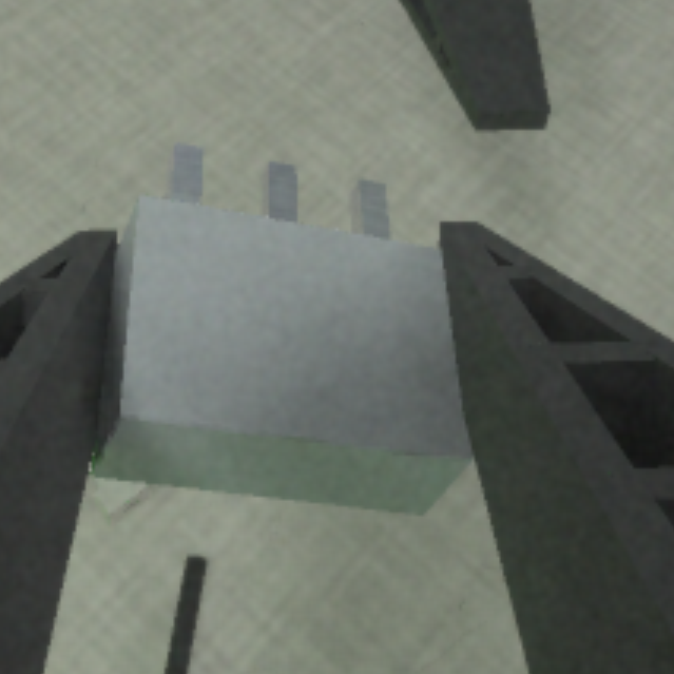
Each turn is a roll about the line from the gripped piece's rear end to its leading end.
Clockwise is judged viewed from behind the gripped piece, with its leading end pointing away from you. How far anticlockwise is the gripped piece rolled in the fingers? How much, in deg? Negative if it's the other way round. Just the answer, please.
-19
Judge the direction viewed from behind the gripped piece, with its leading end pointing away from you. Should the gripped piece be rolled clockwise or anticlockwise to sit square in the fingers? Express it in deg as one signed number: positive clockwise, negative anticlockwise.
-19
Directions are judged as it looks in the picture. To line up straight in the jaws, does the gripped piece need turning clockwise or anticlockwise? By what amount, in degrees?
19 deg anticlockwise
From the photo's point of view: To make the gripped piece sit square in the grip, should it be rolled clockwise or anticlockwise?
Anticlockwise
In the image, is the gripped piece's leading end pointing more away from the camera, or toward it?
Away
